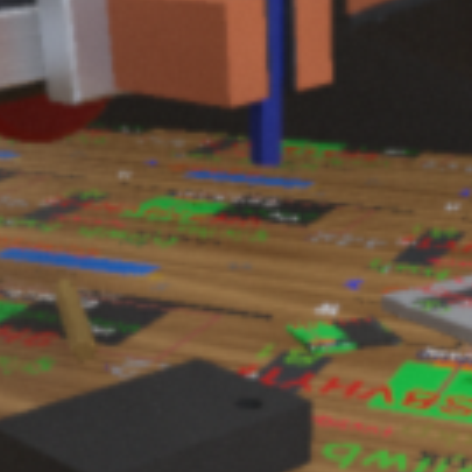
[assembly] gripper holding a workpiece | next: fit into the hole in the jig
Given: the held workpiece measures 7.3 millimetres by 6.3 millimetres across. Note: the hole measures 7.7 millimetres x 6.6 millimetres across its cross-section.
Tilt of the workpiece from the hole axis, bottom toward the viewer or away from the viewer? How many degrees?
Hard to tell from this view: somewhere between 9 deg toward and 21 deg away. A closer look or another angle would help.
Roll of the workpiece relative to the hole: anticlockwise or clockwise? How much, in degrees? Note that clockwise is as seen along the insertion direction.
Hard to tell from this view: probably between 31 deg clockwise and 20 deg anticlockwise. I'd look again from closer, or from another side.
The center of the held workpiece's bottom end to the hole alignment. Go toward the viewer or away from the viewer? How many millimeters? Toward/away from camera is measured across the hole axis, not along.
Hard to tell from this view: probably between 4.0 mm toward and 7.0 mm away. A closer look or another angle would help.
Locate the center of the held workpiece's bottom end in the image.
(266, 163)
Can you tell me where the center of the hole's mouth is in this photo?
(249, 403)
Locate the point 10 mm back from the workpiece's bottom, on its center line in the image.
(266, 117)
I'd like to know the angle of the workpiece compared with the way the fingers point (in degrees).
91 deg
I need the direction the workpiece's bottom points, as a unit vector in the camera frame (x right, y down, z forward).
[0.00, 0.89, 0.46]
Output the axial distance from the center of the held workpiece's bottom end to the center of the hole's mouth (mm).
59.7 mm
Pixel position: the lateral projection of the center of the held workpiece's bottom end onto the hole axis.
(252, 160)
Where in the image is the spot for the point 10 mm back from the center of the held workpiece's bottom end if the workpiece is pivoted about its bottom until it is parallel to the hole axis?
(267, 117)
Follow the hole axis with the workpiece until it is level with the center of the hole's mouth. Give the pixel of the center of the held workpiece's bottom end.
(262, 408)
